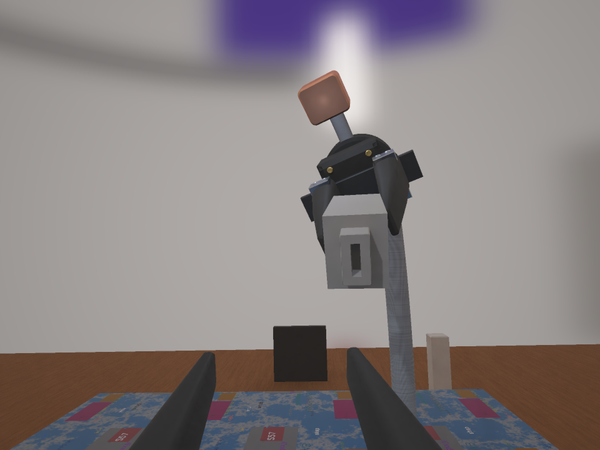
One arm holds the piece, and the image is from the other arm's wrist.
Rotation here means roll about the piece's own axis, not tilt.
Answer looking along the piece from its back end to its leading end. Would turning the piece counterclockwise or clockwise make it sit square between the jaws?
Clockwise

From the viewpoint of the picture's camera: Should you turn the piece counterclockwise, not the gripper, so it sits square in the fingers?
Yes

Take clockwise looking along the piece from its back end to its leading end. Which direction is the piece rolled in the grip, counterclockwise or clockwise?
Counterclockwise

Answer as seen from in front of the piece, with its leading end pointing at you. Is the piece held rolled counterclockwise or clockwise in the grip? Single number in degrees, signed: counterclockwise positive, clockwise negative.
-20
